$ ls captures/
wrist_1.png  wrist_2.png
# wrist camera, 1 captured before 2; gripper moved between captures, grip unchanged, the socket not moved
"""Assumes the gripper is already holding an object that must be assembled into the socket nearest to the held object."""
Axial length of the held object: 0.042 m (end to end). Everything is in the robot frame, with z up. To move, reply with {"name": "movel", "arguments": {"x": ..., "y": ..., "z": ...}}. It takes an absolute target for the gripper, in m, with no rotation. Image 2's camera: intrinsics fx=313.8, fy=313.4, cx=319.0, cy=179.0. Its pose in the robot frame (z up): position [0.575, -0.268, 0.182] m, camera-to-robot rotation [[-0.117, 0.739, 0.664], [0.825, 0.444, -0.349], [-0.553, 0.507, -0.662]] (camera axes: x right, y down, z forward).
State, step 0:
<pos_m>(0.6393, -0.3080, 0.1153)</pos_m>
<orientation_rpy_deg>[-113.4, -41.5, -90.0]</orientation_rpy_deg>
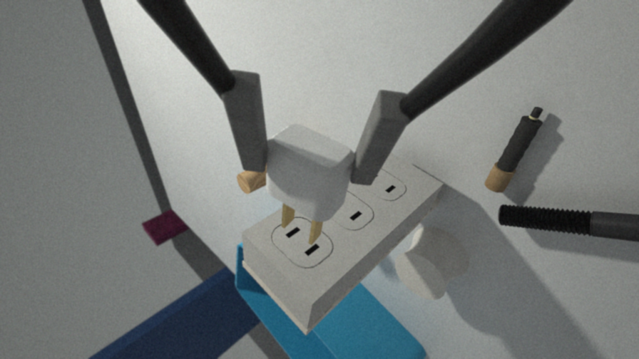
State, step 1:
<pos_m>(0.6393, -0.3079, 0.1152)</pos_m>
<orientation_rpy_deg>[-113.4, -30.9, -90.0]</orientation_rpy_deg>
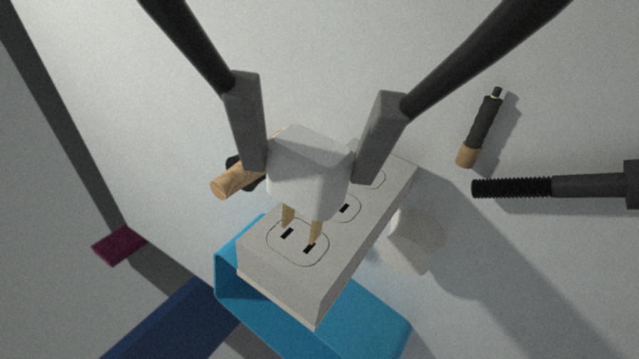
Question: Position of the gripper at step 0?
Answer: (0.6393, -0.3080, 0.1153)
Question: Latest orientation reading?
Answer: [-113.4, -30.9, -90.0]
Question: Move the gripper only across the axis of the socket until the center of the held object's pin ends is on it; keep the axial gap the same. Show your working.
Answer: Now at (0.6393, -0.3079, 0.1152)
Move by (0.0000, -0.0062, -0.0089)
x: 0.6393 + 0.0000 = 0.6393
y: -0.3079 - 0.0062 = -0.3141
z: 0.1152 - 0.0089 = 0.1063
=> {"name": "movel", "arguments": {"x": 0.6393, "y": -0.3141, "z": 0.1063}}
